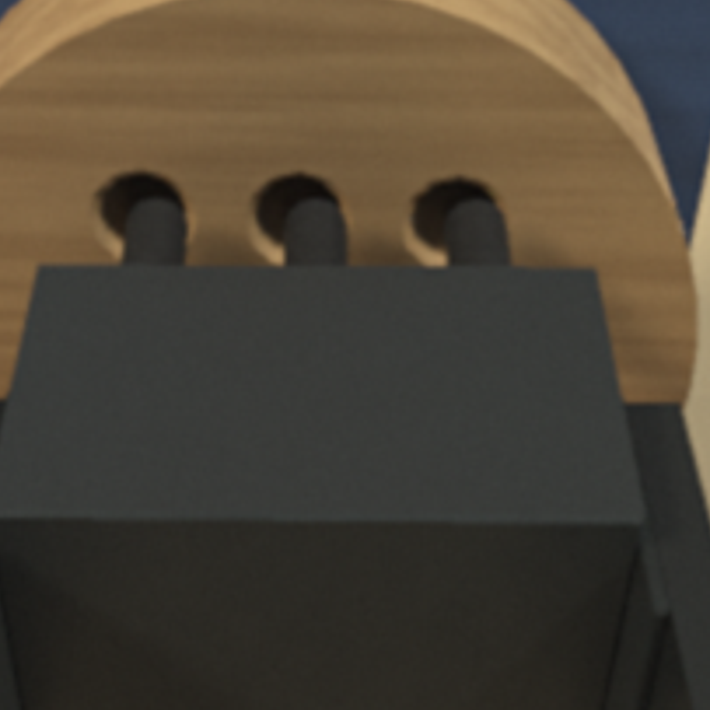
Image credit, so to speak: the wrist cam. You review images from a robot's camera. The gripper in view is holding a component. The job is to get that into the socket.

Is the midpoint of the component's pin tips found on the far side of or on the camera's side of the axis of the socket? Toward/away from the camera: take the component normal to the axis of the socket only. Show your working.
Leading end at x=315, y=292, socket at x=297, y=287
Gap along the axis ≈ 1.8 mm
Pushed straight in, it lands at x=315, y=279
Its miss has a component of 8.6 px towards the camera
Scale that way ≈ 10.8 px/mm
Offset = 8.6 / 10.8 = 0.8 mm
=> camera's side
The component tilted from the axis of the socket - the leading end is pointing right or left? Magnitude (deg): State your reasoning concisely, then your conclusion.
Leading end at x=315, y=292
30 mm back along its center line: x=312, y=563
If it were straight, that would be at x=313, y=548
The difference has a component of 1.2 px left
At about 15.44 px/mm, that's 1.2 / 15.44 = 0.1 mm
Its rear end leans asin(0.1 / 30) = 0° that way
=> 0°
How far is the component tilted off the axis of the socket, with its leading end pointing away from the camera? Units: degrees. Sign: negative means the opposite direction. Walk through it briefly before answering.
If it were straight, the component would be seen about 33° from end-on
It's seen about 35° from end-on
Its rear end leans 35 - 33 = 2° away from the camera, so its leading end points towards the camera
=> -2
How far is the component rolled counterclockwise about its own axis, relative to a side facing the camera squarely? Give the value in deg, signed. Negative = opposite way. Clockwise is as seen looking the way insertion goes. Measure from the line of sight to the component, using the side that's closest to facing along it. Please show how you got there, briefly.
Across its leading end, its midline runs from x=141, y=291 to x=490, y=292
Square to the camera, that would run from x=141, y=290 to x=490, y=293
So it's rolled about 0°
=> 0
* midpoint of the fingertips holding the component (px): x=312, y=505
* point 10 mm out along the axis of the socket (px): x=295, y=361
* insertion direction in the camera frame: [0.03, -0.68, 0.73]
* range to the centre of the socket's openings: 12.9 cm
